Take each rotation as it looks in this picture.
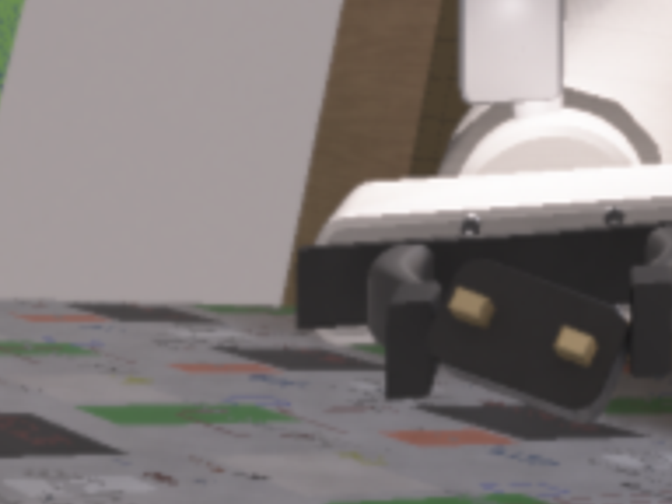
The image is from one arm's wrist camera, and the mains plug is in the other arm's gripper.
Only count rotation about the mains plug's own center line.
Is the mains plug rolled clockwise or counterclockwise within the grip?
Clockwise
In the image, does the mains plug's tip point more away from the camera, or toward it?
Toward
